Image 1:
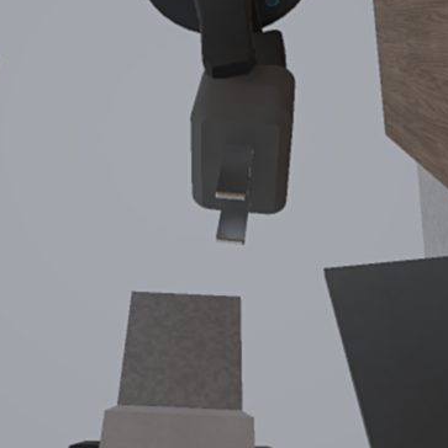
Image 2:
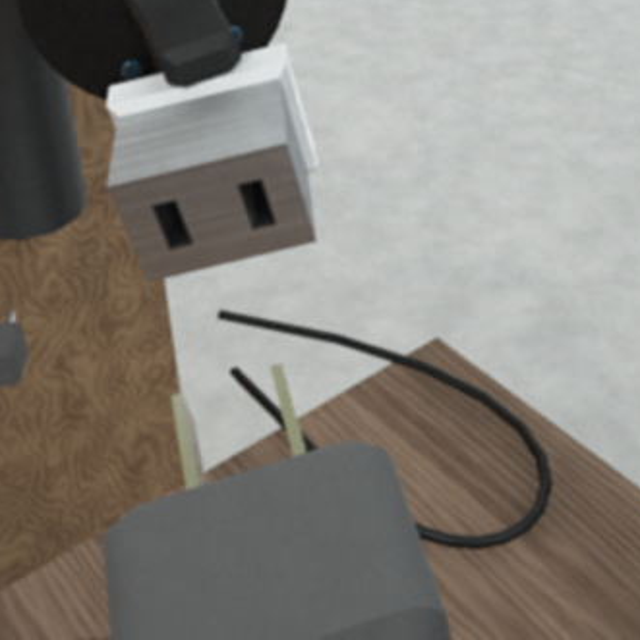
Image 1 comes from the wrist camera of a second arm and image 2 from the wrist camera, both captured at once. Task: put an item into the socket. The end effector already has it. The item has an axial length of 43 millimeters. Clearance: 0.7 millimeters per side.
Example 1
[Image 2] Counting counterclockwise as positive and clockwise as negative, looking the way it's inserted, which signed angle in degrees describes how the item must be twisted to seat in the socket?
3°

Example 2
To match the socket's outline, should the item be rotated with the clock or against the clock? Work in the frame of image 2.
against

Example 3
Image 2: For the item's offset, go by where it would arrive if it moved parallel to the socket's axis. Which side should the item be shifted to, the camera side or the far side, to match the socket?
The camera side, 8.0 mm.

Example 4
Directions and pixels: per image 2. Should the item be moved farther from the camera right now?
No

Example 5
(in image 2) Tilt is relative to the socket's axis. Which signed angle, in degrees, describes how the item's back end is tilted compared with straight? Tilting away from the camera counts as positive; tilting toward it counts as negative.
+4°

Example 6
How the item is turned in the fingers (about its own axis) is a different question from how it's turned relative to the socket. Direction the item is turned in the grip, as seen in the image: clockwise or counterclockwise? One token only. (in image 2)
counterclockwise

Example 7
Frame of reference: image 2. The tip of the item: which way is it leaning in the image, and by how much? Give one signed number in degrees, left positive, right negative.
9°

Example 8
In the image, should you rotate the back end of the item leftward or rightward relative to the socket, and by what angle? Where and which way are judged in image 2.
Leftward, 9°

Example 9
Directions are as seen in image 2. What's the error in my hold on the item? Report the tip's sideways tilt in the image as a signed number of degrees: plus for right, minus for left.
-9°

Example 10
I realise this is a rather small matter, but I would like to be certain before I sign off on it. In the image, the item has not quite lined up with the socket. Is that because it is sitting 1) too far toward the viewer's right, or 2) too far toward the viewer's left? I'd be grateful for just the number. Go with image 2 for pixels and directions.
1
